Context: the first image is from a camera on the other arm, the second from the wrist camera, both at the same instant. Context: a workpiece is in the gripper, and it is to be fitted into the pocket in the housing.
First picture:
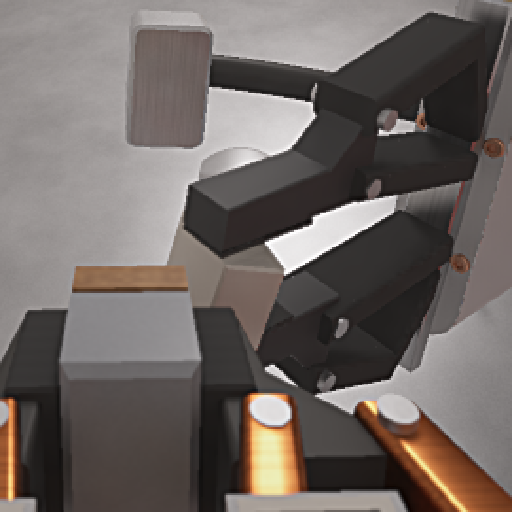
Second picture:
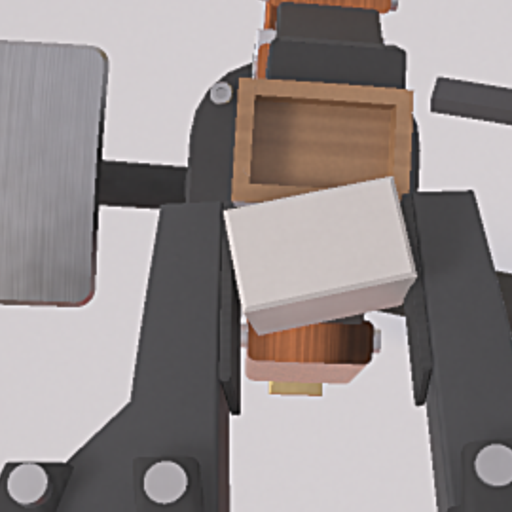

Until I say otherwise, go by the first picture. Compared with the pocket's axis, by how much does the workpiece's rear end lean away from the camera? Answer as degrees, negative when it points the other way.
-8.5
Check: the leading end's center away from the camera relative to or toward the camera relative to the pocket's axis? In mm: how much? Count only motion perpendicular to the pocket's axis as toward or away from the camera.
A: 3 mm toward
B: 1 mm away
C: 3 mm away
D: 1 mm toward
C
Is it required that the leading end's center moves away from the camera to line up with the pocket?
no
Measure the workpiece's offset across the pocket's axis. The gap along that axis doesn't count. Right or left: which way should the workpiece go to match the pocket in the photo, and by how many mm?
Left, 19 mm
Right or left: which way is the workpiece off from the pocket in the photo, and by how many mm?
Right, 19 mm
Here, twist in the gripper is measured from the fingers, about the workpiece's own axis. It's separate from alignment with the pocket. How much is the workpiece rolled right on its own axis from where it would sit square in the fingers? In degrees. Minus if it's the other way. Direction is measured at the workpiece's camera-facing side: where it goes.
9.2
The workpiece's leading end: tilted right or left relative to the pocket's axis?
right
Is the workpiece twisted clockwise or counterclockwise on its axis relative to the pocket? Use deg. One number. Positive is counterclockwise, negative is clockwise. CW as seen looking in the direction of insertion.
14.4
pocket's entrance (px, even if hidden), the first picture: [130, 335]
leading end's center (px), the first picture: [240, 317]
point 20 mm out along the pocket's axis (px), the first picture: [130, 271]
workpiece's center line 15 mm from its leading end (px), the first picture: [210, 265]
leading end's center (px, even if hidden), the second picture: [321, 278]
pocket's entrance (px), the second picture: [324, 143]
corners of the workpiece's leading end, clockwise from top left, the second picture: [246, 254], [378, 226], [396, 302], [261, 331]
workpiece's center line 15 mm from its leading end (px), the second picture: [319, 255]
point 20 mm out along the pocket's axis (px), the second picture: [340, 124]
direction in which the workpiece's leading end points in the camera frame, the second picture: [-0.03, 0.19, 0.98]
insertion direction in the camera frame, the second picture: [-0.14, -0.03, 0.99]
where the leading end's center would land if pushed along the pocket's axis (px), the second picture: [317, 276]
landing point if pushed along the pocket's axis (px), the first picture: [245, 335]
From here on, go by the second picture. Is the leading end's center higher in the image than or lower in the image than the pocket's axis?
lower
